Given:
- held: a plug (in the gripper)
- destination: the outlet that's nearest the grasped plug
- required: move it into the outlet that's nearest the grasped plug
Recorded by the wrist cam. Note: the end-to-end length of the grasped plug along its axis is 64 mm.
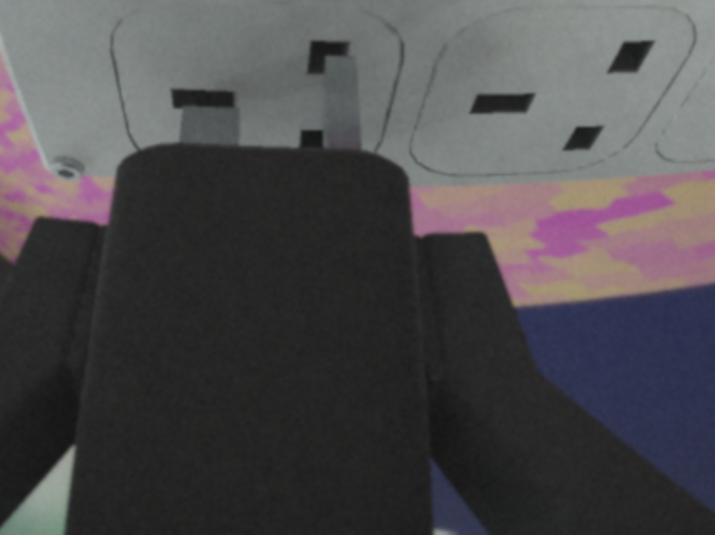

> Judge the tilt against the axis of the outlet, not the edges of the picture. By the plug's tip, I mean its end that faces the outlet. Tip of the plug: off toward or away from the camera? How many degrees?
Away, 3°

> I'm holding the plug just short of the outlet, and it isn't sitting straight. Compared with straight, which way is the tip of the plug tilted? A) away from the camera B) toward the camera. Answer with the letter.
A

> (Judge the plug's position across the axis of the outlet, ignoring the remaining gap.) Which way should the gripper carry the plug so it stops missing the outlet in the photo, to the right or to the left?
It should carry it to the left.
